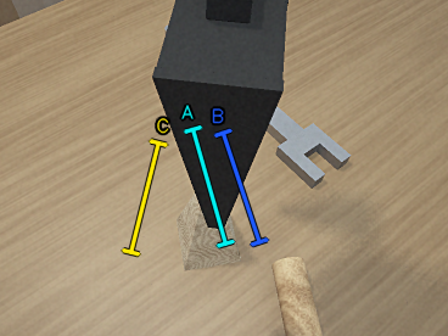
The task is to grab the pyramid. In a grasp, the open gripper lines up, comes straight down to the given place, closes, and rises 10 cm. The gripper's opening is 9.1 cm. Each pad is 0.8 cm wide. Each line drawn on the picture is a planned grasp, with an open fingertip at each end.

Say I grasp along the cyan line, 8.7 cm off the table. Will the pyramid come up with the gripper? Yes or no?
Yes
